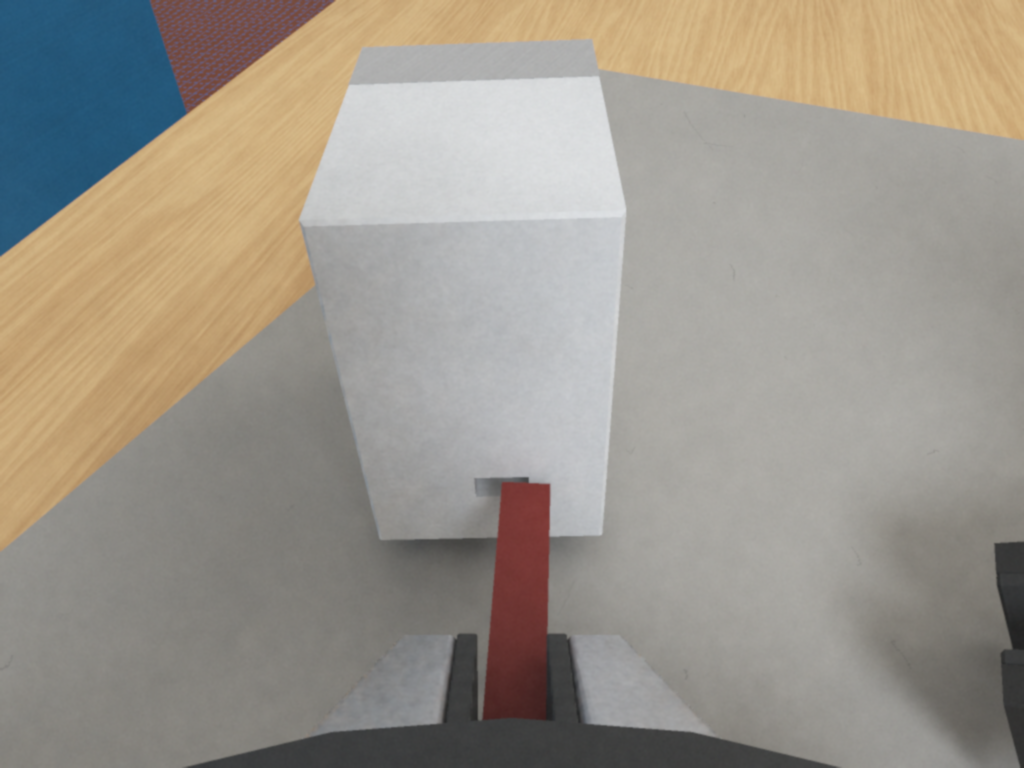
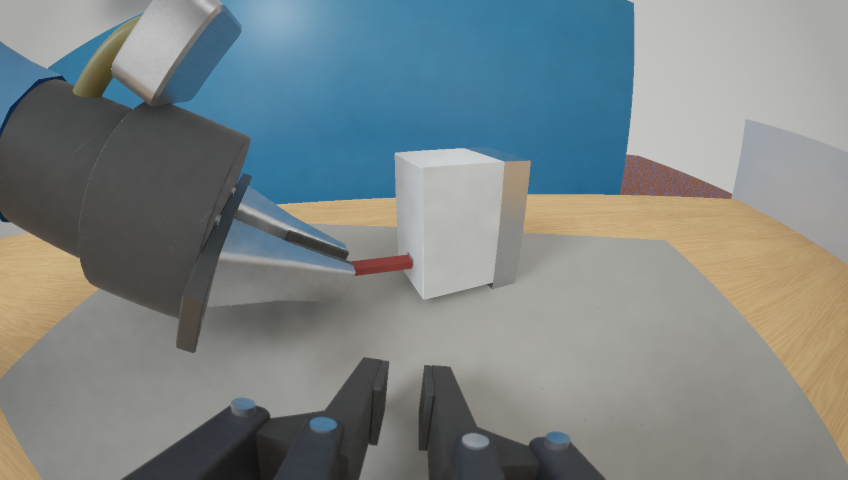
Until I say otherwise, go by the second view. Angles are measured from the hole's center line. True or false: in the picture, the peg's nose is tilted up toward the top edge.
False
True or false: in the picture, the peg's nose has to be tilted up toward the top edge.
True
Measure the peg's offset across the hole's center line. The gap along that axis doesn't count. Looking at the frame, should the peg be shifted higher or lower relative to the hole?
Higher
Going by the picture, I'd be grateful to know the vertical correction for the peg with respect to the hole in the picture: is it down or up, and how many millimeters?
Up, 1 mm
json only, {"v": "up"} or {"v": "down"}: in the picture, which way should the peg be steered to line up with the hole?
{"v": "up"}
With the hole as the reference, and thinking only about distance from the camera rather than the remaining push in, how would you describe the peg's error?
Closer to the camera than the target
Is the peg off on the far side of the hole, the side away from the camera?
No
